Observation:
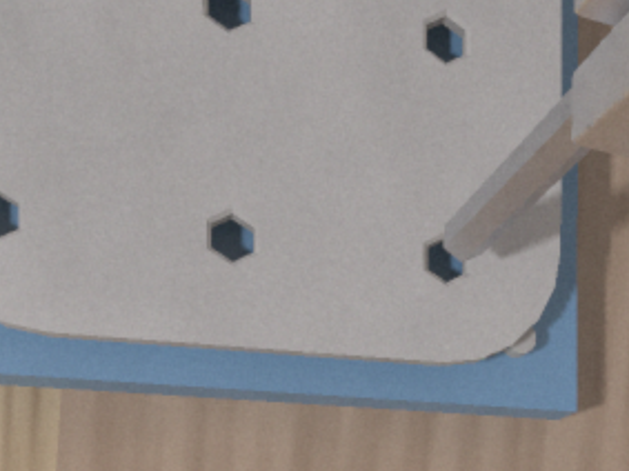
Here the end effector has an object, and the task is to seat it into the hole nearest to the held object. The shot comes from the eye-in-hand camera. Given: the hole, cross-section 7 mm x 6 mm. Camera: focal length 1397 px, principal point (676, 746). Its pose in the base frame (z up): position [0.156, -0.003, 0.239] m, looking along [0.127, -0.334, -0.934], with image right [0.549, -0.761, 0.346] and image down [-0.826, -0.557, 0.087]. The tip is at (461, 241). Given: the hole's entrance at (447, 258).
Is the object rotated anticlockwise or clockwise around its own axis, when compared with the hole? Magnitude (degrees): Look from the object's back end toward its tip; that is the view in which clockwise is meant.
clockwise, 3 degrees
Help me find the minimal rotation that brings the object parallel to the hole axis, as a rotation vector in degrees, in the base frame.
[-3, -9, 0]
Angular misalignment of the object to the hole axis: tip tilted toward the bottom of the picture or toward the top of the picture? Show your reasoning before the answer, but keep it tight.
Tip at (461, 241)
30 mm back along its center line: (537, 163)
If it were straight, that would be at (509, 182)
The difference has a component of 22.7 px toward the top of the picture
At about 8.08 px/mm, that's 22.7 / 8.08 = 2.8 mm
Its back end leans asin(2.8 / 30) = 5° that way, so its tip points toward the bottom of the picture
So: down
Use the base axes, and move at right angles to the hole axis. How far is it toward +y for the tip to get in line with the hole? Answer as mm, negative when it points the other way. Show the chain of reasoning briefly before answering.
Move to the right ≈ 0.0 mm, along [0.59, -0.81, 0.00]
Move toward the bottom of the picture ≈ 0.0 mm, along [-0.81, -0.59, 0.00]
y: 0.0 × -0.81 + 0.0 × -0.59 = 0.0 mm
So: 0.0
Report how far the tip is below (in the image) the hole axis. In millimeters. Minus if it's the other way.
0.0
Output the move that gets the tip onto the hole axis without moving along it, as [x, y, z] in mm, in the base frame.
[0.0, 0.0, 0.0]
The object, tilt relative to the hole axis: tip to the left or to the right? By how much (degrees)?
left, 7 degrees
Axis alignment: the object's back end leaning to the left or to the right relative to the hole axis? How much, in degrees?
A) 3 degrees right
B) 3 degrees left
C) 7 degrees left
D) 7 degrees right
D
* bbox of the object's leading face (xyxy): [442, 220, 480, 262]
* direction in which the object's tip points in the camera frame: [-0.46, 0.01, 0.89]
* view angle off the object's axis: 27 degrees
